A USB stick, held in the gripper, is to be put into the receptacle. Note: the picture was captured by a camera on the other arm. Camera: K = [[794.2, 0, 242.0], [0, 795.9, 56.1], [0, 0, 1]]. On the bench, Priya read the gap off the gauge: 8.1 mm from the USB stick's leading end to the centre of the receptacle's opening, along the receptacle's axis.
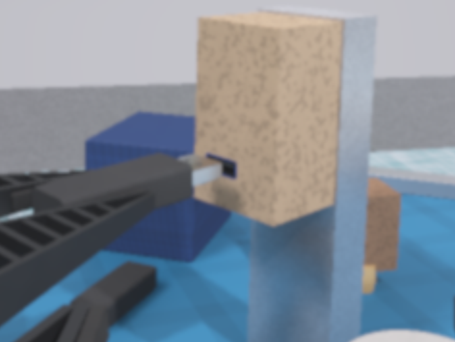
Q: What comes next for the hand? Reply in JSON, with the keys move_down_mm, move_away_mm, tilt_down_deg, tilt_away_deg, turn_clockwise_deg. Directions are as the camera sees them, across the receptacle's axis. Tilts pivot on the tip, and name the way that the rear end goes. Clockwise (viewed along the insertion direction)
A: {"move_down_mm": 1.2, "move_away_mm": 3.7, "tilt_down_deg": -1, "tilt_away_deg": -3, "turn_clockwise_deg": 0}

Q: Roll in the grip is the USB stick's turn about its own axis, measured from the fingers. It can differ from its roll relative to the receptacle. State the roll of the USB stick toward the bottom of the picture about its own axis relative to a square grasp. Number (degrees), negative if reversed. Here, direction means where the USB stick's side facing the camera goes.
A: 0

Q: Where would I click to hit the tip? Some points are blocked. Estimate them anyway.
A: (208, 165)

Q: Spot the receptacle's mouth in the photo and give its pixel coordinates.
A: (221, 166)

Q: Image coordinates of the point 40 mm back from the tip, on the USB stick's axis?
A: (89, 199)

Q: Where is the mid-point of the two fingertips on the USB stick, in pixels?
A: (122, 188)

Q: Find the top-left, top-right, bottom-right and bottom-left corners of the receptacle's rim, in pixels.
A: (207, 154), (235, 162), (235, 178), (206, 169)

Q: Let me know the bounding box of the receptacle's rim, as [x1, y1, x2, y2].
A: [206, 154, 235, 178]

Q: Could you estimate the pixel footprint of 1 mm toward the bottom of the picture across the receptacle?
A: 3.4

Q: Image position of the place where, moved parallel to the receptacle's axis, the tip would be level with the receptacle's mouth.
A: (228, 160)
